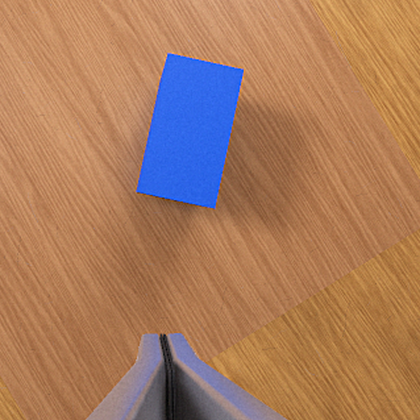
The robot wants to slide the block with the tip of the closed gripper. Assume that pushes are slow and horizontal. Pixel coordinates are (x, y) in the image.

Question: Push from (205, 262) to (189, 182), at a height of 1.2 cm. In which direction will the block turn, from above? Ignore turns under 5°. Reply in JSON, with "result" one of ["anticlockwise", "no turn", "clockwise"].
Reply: {"result": "no turn"}
